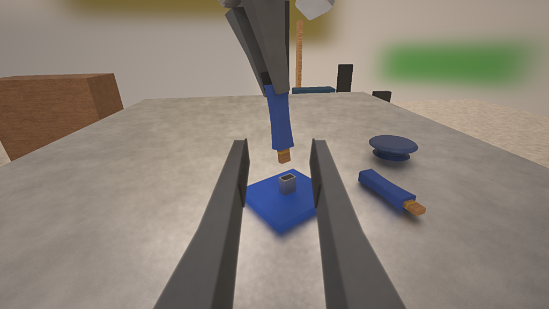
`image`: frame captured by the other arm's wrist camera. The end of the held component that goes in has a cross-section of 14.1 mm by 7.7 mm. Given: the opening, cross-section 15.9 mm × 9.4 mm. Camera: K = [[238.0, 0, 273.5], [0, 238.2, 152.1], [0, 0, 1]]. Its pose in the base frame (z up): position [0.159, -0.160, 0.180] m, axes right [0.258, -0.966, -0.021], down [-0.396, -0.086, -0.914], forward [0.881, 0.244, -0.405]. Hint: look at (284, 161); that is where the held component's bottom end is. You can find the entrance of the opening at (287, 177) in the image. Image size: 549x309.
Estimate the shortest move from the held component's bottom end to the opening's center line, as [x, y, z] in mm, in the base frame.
[0.5, -3.4, 0.0]

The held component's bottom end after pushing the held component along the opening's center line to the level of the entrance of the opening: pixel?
(284, 177)

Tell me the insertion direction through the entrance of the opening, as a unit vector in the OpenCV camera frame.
[0.02, 0.91, 0.41]

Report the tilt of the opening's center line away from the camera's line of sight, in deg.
60.2

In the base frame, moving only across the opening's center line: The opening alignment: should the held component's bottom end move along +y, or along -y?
-y

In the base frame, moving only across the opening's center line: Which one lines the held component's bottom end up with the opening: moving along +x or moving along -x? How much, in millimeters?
Unclear from this view: probably between 2.0 mm -x and 8.0 mm +x. A closer look or another angle would help.

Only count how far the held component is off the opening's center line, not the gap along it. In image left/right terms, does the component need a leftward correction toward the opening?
No

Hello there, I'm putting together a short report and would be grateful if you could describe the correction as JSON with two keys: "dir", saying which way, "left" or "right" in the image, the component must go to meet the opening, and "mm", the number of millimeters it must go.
{"dir": "right", "mm": 3.4}

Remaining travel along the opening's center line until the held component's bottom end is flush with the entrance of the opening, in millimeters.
21.1 mm

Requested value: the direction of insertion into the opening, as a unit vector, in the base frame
[0.00, 0.00, -1.00]

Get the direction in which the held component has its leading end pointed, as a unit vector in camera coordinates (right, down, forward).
[0.12, 0.95, 0.28]

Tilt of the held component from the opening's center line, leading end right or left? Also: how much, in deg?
5.8° right

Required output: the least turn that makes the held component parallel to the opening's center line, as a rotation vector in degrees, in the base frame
[7, -6, 0]

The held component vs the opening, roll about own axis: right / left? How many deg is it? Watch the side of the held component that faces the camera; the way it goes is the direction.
Unclear from this view: probably between 21.0° left and 19.0° right. A closer look or another angle would help.

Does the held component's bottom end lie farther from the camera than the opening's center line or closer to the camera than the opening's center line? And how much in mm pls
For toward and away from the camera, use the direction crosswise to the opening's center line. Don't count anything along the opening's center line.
Can't tell exactly from this view: somewhere between 4.0 mm closer and 7.0 mm farther. A closer look or another angle would help.

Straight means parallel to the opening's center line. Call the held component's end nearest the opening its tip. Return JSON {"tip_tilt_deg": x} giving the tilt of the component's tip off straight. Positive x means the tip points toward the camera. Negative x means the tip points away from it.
{"tip_tilt_deg": 7.5}

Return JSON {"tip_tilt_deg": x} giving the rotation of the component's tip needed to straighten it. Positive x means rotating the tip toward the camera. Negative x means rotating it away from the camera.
{"tip_tilt_deg": -7.5}

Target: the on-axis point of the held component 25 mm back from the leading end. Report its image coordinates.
(282, 141)

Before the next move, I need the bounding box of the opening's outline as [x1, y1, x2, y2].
[280, 174, 294, 180]

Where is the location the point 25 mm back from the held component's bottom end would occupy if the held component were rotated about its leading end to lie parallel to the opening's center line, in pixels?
(284, 142)

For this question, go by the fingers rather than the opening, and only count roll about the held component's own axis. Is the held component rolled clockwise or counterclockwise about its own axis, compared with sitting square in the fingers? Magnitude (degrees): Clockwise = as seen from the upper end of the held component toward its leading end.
Unclear from this view: probably between 30.0° clockwise and 11.0° counterclockwise. A closer look or another angle would help.
